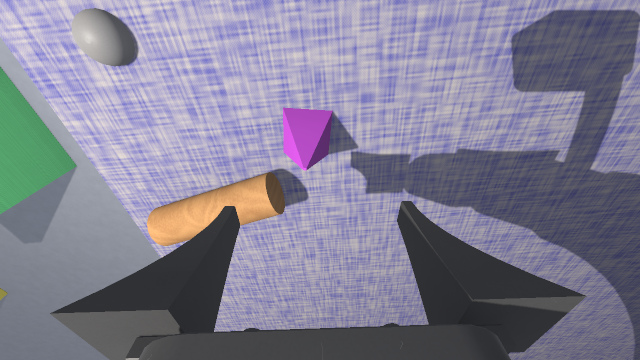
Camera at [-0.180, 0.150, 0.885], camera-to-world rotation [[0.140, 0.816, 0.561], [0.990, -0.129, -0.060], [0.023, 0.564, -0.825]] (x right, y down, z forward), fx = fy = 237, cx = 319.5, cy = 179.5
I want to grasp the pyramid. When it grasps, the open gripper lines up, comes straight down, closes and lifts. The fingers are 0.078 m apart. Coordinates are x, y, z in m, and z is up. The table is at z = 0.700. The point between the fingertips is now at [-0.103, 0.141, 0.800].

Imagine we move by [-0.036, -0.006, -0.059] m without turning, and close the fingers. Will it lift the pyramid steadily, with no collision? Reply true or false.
false

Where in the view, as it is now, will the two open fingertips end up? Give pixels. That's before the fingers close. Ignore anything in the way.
[233, 105] and [362, 102]

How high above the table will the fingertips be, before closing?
0.041 m
